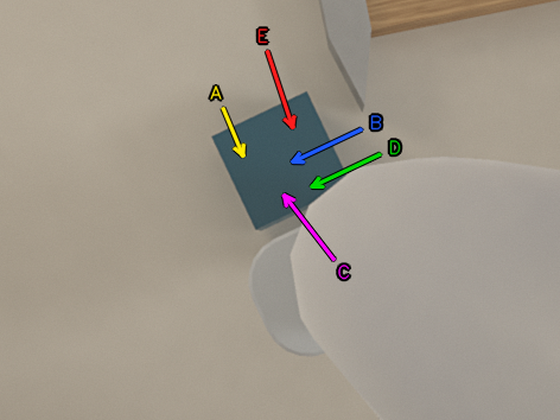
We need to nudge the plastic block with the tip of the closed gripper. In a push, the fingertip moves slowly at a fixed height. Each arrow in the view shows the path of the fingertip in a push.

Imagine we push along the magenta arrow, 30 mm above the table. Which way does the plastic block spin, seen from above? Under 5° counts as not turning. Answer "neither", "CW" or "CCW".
CW
